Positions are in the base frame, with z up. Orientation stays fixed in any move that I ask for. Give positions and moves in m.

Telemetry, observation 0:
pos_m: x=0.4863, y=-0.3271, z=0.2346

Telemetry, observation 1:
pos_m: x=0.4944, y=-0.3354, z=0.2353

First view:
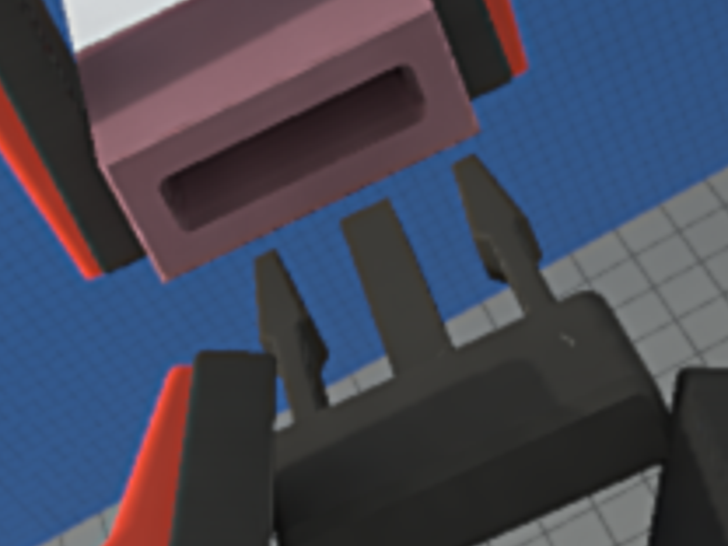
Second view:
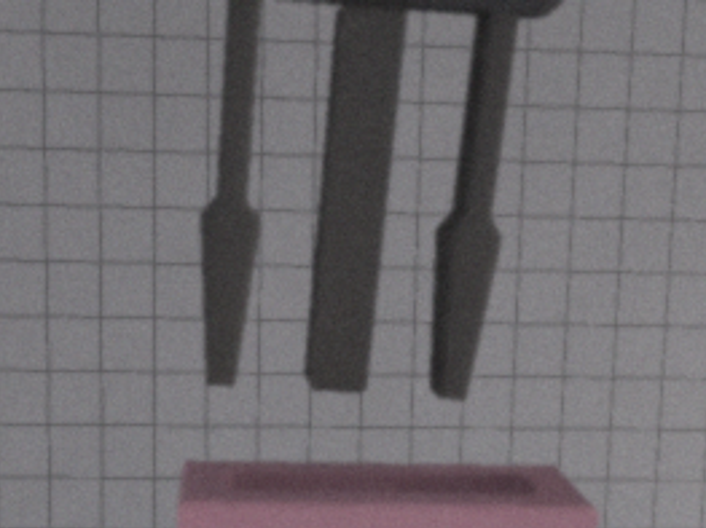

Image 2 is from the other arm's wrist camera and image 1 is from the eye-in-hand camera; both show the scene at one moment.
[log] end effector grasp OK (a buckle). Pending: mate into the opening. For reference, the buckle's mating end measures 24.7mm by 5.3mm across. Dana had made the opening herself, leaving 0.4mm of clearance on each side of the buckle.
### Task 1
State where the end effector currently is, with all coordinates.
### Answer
x=0.4944, y=-0.3354, z=0.2353
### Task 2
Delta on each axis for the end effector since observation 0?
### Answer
x=0.0081, y=-0.0083, z=0.0007
